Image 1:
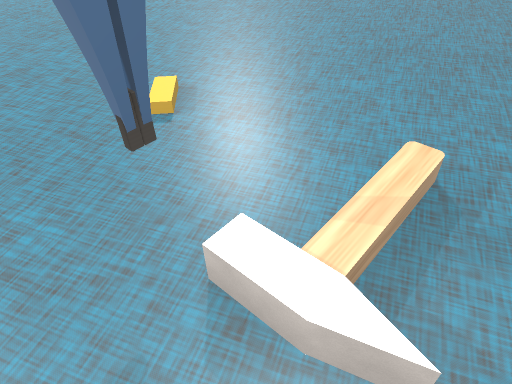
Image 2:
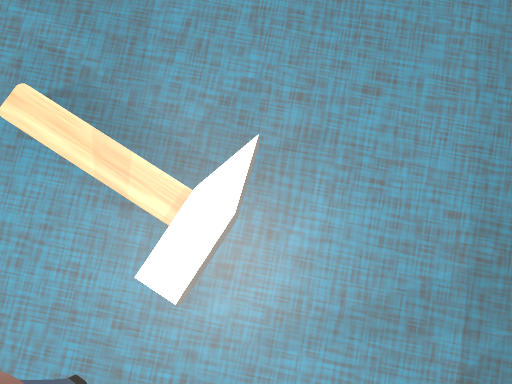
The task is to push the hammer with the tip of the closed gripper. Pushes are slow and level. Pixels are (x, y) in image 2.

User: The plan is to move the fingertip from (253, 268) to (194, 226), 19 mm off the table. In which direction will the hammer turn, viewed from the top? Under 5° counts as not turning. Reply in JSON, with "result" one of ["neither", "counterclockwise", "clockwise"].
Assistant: {"result": "neither"}
